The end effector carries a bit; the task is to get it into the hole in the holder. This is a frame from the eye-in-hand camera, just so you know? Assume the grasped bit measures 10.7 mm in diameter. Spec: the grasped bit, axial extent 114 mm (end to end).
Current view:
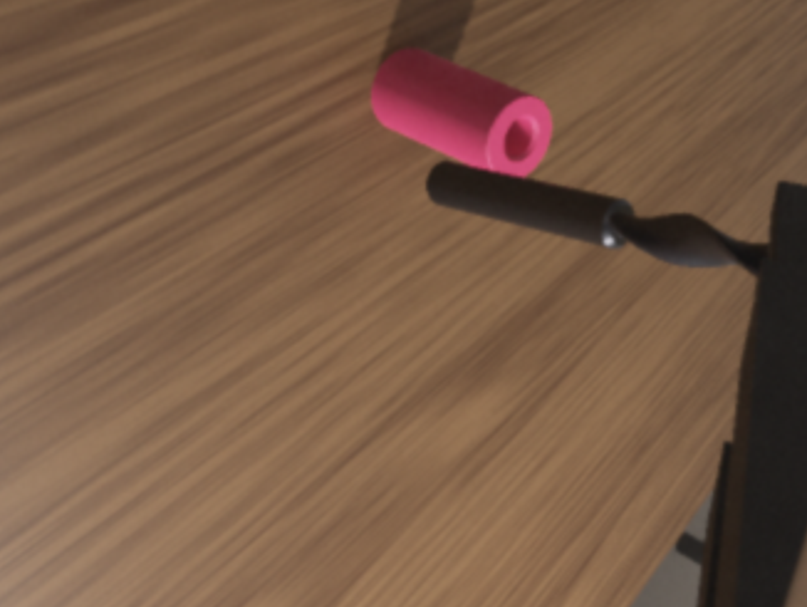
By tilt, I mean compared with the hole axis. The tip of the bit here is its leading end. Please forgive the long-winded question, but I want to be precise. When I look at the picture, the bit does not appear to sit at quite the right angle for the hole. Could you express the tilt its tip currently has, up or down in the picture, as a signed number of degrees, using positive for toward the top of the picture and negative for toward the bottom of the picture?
-9.3°
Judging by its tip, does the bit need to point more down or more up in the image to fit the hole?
up
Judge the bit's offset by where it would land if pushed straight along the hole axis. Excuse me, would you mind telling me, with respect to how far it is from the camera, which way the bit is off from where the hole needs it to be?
Too near the camera
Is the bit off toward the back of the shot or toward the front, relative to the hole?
Toward the front
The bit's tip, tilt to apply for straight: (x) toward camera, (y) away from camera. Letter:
x
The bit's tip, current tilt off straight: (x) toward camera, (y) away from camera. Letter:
y
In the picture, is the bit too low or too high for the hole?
It's too low in the picture.
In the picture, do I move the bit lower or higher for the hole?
Move it higher in the picture.
